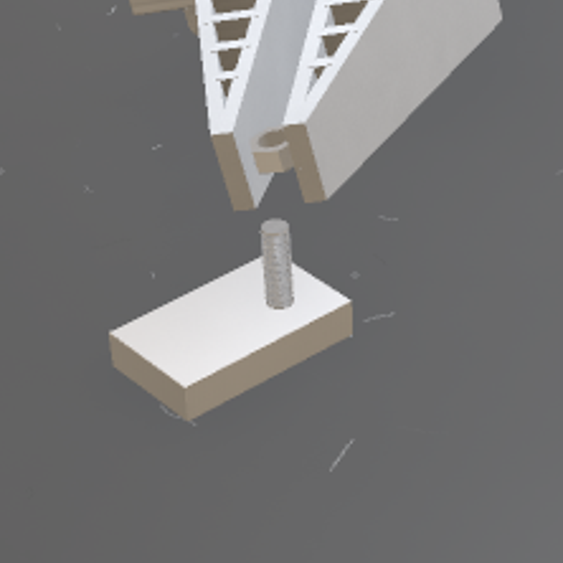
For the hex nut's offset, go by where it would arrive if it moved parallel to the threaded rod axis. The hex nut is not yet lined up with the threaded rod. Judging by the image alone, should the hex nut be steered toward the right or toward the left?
Toward the left

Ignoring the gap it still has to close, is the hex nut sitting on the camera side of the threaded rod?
No

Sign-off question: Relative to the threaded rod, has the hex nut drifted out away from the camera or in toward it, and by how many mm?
Out away from the camera, 2 mm

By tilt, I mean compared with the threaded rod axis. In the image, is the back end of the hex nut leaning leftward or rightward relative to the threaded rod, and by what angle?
Leftward, 11°
